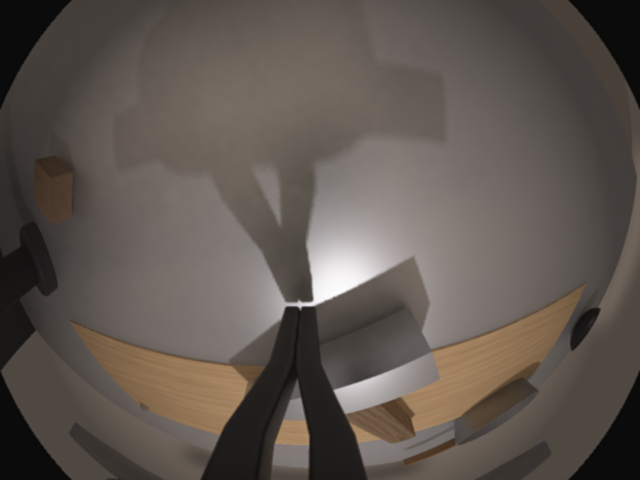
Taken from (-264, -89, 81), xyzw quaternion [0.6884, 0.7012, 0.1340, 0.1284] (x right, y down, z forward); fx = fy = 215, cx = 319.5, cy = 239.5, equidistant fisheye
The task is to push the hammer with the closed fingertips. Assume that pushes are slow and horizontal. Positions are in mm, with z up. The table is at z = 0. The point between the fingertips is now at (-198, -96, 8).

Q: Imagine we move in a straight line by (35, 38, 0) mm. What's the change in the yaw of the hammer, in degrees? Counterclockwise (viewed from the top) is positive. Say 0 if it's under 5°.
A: -26

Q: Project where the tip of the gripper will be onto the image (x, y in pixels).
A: (371, 361)

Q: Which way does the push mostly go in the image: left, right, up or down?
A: right
